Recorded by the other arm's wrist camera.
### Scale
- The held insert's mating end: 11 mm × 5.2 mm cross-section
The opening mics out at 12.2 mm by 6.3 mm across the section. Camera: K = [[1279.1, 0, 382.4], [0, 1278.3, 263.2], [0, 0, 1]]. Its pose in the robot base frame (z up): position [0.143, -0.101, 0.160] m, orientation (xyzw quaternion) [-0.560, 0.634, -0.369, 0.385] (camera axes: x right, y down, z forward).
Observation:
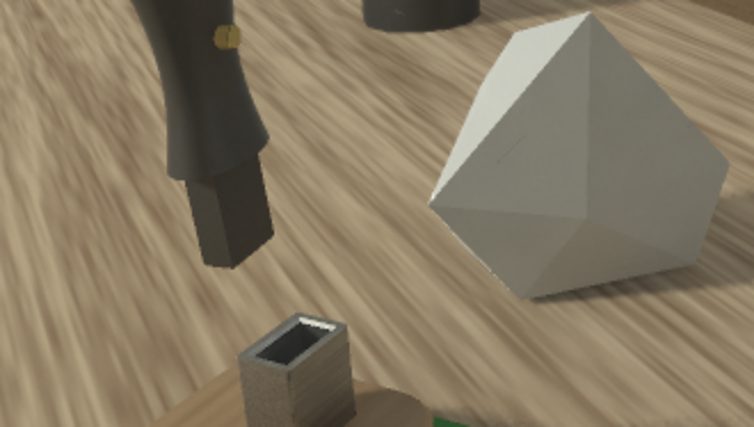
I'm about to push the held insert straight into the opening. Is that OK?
Not yet. Tilt the held insert's top 4° right, pivoting on its leading end. Roll it 4° clockwise, as seen from its top. Shift the held insert 6 mm right and 2 mm to the far side. Then push it straight in.
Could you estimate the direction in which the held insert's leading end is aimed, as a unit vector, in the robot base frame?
[0.01, -0.07, -1.00]
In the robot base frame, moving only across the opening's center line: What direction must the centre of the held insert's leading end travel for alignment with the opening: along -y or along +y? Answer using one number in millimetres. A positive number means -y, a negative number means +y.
6
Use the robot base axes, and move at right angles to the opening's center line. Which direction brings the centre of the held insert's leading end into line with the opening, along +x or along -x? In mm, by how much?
+x, 3 mm
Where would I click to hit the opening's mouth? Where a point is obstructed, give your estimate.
(293, 340)
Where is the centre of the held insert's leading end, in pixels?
(240, 251)
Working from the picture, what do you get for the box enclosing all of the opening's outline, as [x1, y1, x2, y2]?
[252, 319, 332, 363]
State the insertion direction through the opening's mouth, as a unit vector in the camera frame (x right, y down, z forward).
[0.07, 0.90, 0.43]
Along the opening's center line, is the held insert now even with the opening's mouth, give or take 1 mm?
No
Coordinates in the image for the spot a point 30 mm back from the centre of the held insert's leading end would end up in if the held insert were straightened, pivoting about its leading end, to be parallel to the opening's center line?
(212, 50)
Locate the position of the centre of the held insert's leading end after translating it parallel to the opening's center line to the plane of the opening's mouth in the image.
(253, 352)
